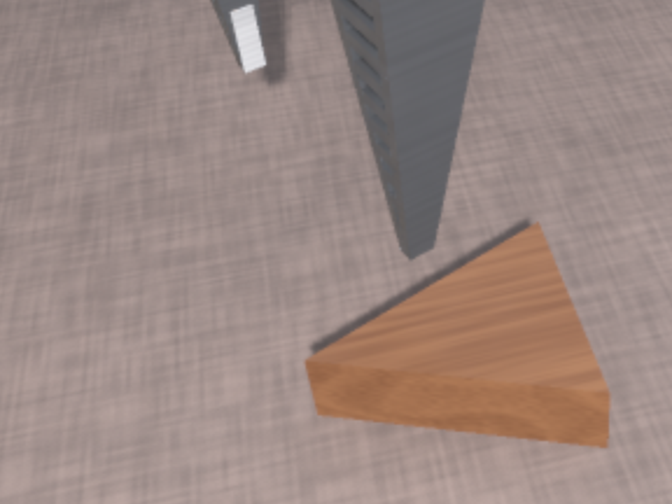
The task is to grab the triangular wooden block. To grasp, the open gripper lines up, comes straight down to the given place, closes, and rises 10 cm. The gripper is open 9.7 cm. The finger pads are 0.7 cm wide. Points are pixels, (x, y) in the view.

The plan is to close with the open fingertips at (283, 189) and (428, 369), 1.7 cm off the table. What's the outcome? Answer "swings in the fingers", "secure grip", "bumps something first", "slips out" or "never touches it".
bumps something first
